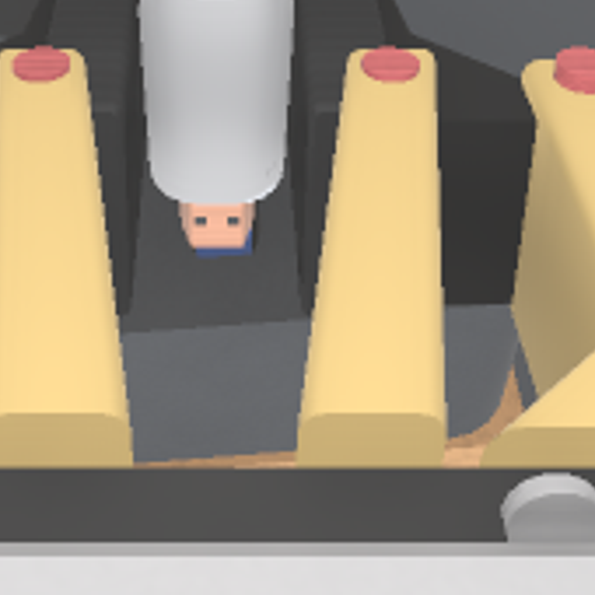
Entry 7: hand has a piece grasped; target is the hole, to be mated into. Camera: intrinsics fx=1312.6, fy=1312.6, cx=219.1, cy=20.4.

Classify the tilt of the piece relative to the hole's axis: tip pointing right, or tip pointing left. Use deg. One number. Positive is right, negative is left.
-1
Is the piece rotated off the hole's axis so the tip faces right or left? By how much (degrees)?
left, 1 deg
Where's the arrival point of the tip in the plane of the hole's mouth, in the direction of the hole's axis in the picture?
(217, 226)
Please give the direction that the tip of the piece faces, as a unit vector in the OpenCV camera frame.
[0.00, 0.64, 0.77]
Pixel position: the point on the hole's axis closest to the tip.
(222, 219)
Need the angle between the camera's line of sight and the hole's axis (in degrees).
34 deg
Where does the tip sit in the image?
(217, 219)
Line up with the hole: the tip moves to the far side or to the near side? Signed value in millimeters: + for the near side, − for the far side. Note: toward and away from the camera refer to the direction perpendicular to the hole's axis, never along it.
0.0
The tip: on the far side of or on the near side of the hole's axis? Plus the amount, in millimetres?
0.0 mm
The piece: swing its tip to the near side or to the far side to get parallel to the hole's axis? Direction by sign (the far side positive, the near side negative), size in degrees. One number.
-3
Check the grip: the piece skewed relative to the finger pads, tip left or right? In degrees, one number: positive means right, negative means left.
0
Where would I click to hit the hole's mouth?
(223, 225)
